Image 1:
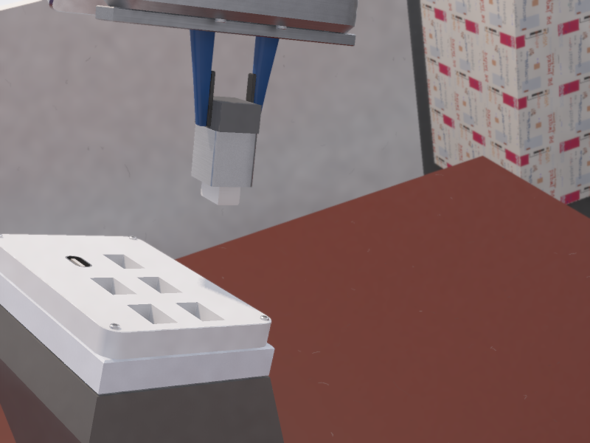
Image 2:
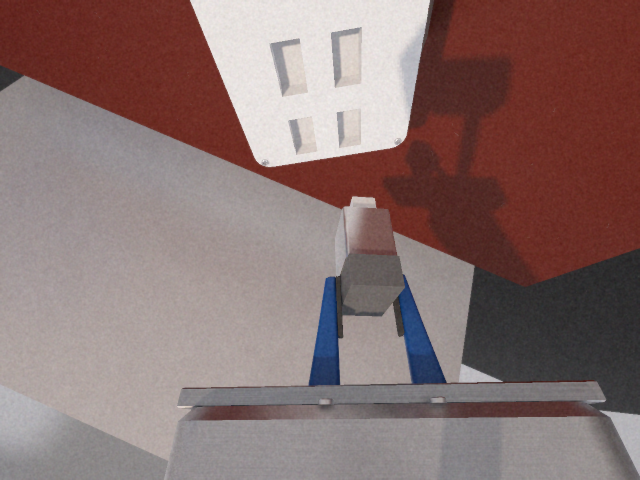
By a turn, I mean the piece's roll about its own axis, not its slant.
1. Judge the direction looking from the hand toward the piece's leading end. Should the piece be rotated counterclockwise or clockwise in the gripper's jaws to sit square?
Counterclockwise
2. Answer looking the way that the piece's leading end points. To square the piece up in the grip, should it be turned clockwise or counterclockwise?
Counterclockwise
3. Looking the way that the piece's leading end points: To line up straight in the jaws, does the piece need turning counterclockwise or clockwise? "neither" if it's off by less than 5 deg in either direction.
Counterclockwise
